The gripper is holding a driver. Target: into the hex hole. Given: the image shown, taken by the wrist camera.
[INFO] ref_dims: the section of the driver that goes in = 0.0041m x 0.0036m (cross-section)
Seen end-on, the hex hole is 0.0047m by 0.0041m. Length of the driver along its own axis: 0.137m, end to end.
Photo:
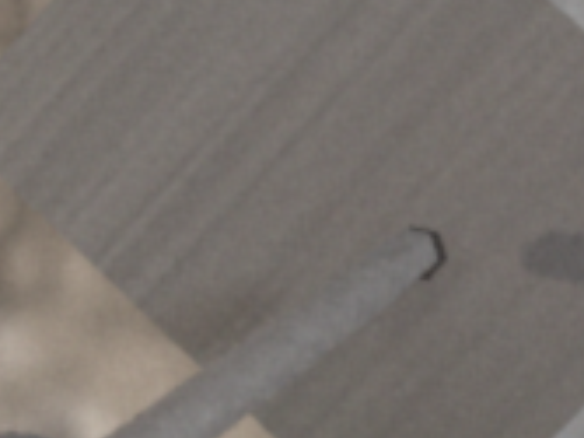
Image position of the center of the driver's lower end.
(413, 251)

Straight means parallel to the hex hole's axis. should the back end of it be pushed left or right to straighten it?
right

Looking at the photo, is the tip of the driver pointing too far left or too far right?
It's pointing too far right.

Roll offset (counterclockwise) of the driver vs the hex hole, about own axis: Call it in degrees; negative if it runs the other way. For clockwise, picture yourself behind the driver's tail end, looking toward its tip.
-1

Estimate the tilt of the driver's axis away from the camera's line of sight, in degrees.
22

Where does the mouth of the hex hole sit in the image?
(419, 253)

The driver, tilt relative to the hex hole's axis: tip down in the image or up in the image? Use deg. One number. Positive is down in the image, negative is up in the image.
-14

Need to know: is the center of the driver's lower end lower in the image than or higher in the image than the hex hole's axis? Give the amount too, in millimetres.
0 mm

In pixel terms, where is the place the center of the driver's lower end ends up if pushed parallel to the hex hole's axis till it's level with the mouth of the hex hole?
(419, 253)

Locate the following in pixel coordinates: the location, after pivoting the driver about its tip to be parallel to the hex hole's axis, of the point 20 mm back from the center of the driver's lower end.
(396, 245)

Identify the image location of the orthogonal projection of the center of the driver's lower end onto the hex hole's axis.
(413, 251)

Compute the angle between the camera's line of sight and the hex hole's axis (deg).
3
